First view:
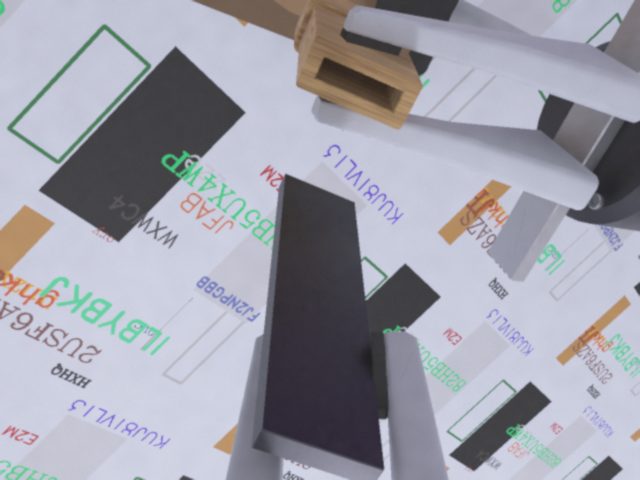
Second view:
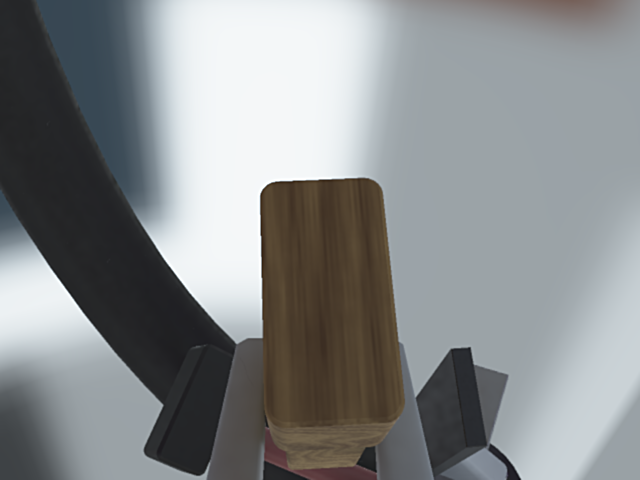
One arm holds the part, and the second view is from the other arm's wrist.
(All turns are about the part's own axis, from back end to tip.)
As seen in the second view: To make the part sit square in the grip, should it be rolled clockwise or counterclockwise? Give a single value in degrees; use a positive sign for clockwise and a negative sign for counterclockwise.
26

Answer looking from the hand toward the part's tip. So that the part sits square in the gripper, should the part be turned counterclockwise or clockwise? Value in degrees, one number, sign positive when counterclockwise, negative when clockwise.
26

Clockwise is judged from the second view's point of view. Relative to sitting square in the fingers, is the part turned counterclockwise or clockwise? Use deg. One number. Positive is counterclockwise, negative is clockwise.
26

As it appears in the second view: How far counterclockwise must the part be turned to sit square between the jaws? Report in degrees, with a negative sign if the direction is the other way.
-26
